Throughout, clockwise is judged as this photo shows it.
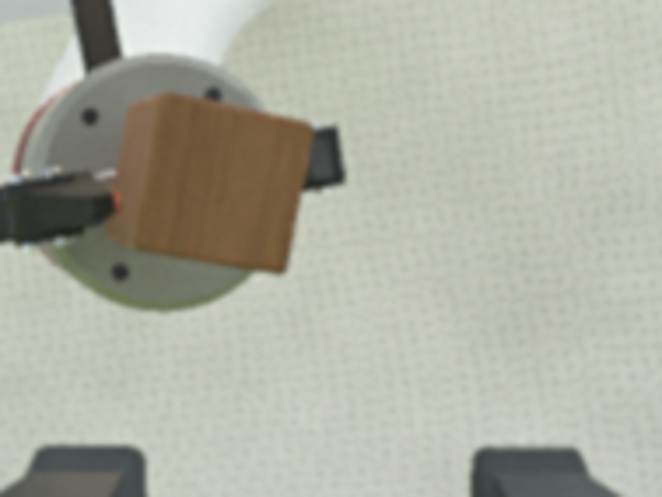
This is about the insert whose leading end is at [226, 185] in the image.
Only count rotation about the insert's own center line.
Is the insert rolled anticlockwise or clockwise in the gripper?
Clockwise
